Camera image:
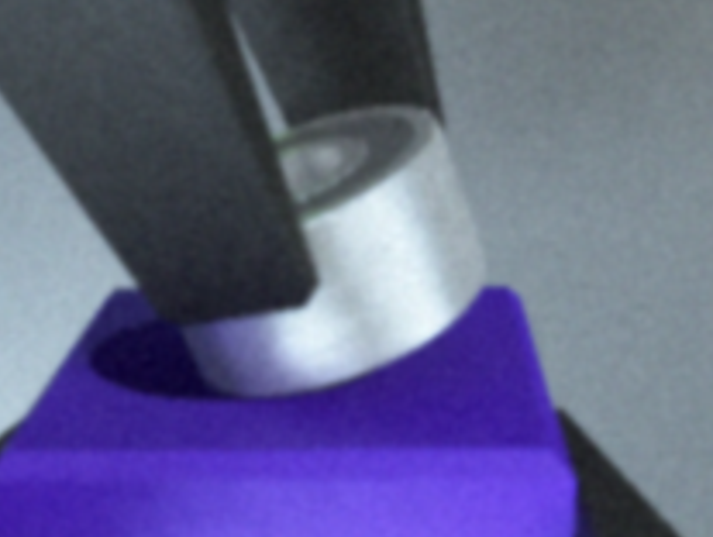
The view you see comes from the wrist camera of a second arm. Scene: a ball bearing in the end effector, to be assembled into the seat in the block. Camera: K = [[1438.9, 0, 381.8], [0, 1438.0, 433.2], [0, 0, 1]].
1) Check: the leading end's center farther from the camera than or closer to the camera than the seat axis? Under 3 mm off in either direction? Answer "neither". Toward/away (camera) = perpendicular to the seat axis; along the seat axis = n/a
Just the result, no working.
Closer

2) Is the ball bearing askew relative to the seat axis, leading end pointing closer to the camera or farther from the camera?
Farther

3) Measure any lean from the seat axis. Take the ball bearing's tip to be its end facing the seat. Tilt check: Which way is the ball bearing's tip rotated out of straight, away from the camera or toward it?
The tip is rotated 7° away from the camera.

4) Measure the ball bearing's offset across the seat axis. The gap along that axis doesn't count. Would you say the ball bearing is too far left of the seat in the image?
No

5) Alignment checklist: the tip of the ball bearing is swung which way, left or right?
right

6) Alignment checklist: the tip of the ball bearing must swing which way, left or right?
left
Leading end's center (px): [341, 311]
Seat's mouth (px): [240, 350]
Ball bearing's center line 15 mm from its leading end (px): [290, 186]
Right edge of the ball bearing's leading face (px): [485, 259]
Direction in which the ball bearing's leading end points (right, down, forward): [0.34, 0.82, 0.46]
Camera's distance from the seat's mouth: 16.4 cm
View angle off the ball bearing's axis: 67°
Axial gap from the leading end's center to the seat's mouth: 6.0 mm
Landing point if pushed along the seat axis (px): [342, 363]
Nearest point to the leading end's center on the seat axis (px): [237, 299]
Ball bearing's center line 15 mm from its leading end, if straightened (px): [339, 172]
